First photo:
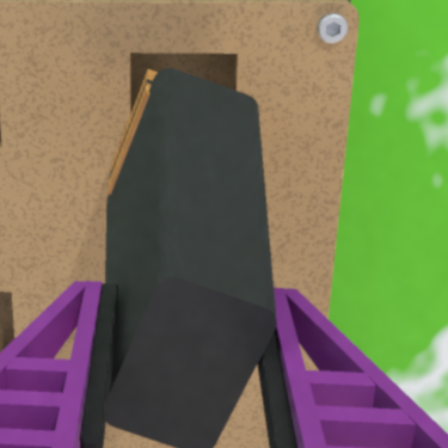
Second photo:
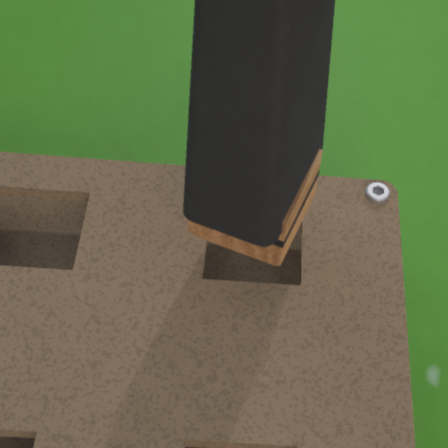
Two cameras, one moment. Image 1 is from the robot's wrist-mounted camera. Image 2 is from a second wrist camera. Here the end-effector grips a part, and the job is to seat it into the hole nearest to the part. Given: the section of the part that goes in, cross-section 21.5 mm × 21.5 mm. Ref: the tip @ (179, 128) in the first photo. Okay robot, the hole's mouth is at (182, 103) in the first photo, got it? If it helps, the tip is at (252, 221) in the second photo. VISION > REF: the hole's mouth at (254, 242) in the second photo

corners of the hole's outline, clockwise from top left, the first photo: (130, 52), (238, 53), (233, 152), (130, 150)
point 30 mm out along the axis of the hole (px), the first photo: (184, 160)
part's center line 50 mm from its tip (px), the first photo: (183, 252)
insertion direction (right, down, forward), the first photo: [0.09, -0.37, 0.93]
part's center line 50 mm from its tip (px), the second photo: (265, 41)
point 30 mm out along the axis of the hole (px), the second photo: (260, 156)
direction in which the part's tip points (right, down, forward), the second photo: [-0.08, 0.55, 0.83]
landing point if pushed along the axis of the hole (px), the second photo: (250, 247)
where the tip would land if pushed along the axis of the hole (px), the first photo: (179, 110)

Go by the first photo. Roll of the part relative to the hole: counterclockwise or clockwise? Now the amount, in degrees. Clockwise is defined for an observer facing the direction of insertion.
clockwise, 20 degrees

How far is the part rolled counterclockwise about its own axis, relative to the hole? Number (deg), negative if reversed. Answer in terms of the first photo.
-20

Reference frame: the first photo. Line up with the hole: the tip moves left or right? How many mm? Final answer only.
right, 1 mm

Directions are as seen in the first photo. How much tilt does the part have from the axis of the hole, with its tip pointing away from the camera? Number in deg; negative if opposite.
0

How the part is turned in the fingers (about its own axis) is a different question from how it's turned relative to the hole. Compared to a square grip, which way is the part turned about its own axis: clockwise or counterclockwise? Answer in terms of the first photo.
clockwise

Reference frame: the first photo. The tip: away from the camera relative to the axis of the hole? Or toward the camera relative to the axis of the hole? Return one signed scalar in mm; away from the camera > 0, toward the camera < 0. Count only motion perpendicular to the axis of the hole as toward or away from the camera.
2

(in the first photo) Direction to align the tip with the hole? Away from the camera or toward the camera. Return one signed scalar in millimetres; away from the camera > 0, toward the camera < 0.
-2
